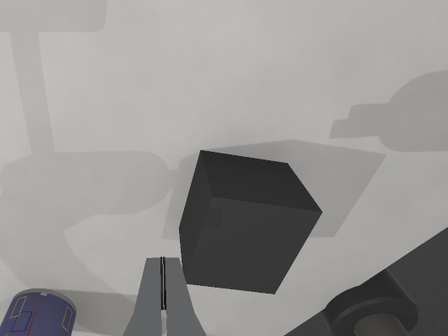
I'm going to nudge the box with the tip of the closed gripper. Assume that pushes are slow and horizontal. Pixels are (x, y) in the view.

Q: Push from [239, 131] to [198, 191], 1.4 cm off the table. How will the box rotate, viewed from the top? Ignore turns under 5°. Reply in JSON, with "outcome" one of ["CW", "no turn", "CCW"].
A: {"outcome": "CCW"}
